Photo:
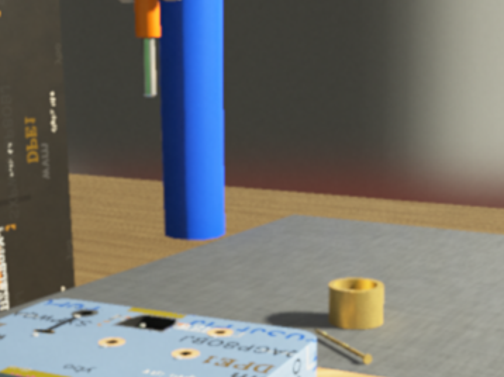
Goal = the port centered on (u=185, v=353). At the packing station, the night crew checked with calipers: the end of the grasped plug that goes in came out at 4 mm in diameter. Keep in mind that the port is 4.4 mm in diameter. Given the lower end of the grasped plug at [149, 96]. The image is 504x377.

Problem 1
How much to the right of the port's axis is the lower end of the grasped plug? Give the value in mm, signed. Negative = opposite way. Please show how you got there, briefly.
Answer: Lower end at [149, 96], port at [185, 353]
Gap along the axis ≈ 85.2 mm
Pushed straight in, it lands at [158, 355]
Its miss has a component of 26.7 px to the left
Scale that way ≈ 3.01 px/mm
Offset = 26.7 / 3.01 = 8.9 mm
Answer: -8.9
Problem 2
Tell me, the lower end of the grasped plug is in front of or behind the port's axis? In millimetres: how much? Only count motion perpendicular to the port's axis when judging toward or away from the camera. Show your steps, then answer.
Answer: Lower end at [149, 96], port at [185, 353]
Gap along the axis ≈ 85.2 mm
Pushed straight in, it lands at [158, 355]
Its miss has a component of 1.1 px toward the viewer
Scale that way ≈ 1.0 px/mm
Offset = 1.1 / 1.0 = 1.1 mm
Answer: in front, 1.1 mm
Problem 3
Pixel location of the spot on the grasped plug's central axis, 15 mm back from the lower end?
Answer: [148, 46]
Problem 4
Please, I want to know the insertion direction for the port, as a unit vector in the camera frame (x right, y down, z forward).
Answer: [0.02, 0.98, 0.21]
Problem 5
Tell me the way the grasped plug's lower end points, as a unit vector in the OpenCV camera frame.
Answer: [0.01, 0.97, 0.23]
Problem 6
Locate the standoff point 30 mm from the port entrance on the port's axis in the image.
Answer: [183, 266]
